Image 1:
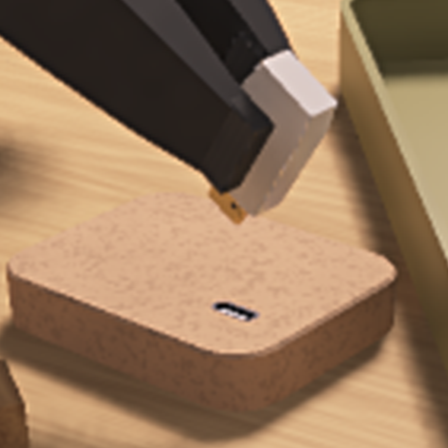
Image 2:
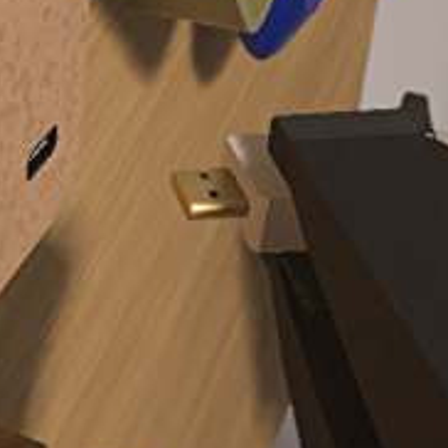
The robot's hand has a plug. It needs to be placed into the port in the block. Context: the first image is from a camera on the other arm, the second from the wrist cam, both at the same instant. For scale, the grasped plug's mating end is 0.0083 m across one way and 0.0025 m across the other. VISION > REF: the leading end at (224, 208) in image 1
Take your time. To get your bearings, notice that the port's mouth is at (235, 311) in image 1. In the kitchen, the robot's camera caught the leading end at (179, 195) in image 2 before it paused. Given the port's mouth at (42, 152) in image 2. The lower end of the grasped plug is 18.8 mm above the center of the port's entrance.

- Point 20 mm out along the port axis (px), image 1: (231, 207)
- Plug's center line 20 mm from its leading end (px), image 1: (270, 132)
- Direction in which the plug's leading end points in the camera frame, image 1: [-0.40, 0.46, 0.79]
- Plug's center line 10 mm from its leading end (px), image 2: (263, 191)
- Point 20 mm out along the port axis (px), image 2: (196, 194)
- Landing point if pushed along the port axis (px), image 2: (33, 155)
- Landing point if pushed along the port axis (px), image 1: (228, 304)
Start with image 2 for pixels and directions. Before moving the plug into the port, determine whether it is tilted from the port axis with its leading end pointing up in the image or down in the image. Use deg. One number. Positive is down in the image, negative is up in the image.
18
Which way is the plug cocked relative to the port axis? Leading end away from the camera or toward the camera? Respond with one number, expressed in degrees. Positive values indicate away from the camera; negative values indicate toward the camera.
-30
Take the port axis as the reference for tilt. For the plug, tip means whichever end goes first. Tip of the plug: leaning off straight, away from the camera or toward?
Toward
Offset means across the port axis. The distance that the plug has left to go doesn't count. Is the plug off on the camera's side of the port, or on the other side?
the camera's side
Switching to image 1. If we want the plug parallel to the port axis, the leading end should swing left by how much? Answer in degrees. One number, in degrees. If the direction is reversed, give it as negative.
-24
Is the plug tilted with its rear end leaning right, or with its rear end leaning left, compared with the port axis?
Right
